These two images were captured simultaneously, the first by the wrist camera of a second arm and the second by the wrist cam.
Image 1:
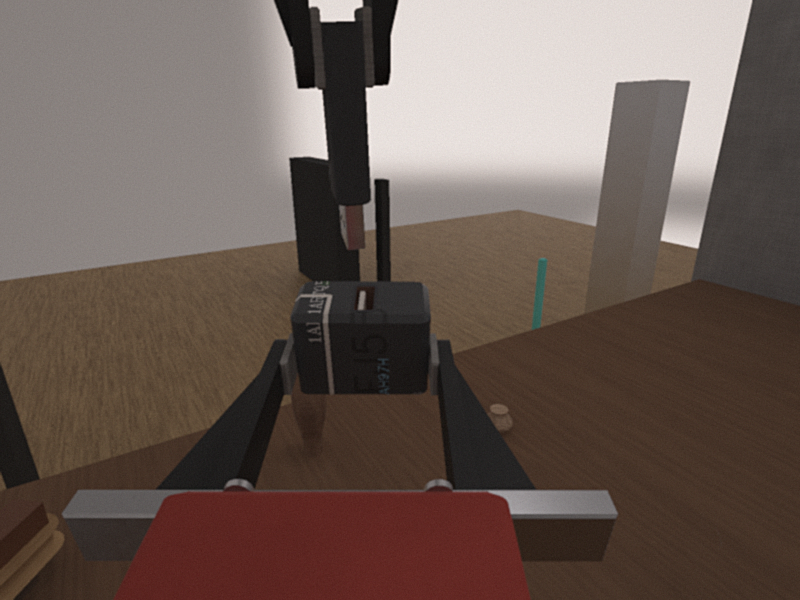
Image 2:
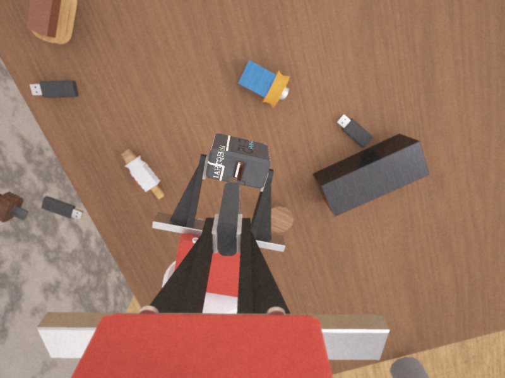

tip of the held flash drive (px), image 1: (353, 241)
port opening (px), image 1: (364, 297)
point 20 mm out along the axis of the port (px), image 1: (362, 231)
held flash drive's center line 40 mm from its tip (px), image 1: (341, 68)
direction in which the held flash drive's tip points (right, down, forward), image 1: [0.02, 0.87, 0.48]
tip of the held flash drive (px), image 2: (233, 186)
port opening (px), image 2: (238, 171)
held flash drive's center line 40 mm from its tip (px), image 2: (228, 227)
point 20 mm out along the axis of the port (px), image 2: (237, 188)
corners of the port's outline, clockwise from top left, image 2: (236, 161), (245, 163), (240, 180), (232, 179)
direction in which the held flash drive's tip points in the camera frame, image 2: [0.00, -0.47, 0.88]
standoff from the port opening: 18 mm
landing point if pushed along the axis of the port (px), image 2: (234, 172)
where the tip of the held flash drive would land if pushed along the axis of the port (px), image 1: (356, 299)

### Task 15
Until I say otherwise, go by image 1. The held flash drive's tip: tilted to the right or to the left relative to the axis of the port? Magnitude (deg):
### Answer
right, 1°

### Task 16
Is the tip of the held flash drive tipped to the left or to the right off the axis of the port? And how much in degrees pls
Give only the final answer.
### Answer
right, 1°

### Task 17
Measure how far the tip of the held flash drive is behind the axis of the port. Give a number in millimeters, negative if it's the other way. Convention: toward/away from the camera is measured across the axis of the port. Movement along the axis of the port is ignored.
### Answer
-1

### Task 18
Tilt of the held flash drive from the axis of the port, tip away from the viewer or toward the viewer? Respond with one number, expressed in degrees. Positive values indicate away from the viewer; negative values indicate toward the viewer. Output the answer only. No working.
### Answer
-3

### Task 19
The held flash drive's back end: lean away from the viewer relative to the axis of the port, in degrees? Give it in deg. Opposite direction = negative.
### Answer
+3

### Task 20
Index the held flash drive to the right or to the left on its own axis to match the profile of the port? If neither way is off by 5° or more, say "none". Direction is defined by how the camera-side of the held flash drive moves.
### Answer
left

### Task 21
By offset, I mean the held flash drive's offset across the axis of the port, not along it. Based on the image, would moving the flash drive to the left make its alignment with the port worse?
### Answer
Yes

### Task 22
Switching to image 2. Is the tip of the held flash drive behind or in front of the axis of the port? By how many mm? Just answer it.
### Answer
behind, 1 mm
